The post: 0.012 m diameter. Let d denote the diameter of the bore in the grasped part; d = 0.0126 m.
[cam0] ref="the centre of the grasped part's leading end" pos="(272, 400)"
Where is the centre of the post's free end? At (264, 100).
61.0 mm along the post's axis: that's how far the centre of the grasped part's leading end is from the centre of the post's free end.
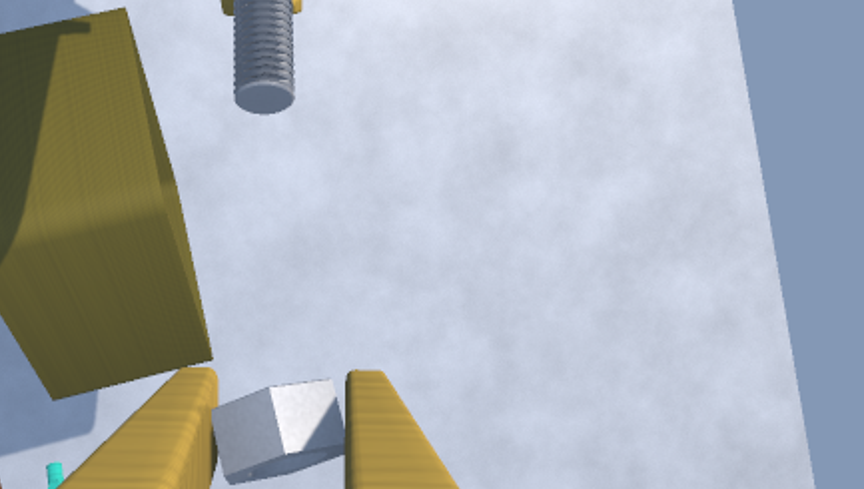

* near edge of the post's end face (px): (264, 84)
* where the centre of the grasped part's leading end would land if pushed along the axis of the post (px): (267, 74)

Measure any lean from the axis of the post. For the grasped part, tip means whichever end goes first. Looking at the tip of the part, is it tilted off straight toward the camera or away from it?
Toward

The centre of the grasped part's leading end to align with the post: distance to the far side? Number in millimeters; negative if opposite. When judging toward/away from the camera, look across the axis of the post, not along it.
8.8

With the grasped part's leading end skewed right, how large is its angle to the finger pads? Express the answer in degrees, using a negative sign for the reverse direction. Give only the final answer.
-15.9
